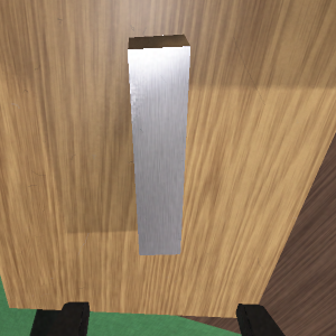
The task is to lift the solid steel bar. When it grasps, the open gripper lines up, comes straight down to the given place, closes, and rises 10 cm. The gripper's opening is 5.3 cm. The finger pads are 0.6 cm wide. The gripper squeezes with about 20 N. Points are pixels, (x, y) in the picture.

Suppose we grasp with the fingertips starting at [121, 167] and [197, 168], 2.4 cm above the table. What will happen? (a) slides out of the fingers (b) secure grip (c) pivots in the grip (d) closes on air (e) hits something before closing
b
